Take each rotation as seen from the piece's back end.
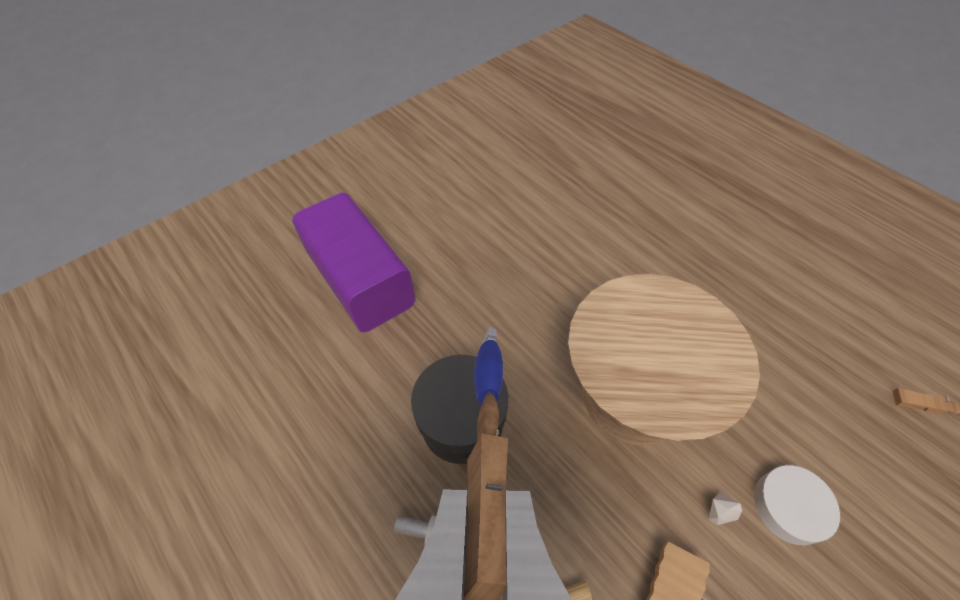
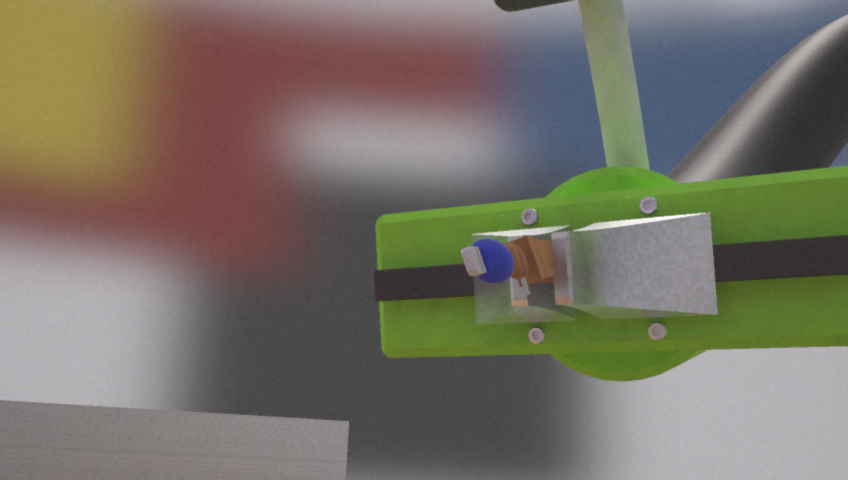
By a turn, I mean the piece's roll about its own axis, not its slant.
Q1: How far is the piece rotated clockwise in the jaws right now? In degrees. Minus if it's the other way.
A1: 16

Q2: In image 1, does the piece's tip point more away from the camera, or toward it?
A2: away
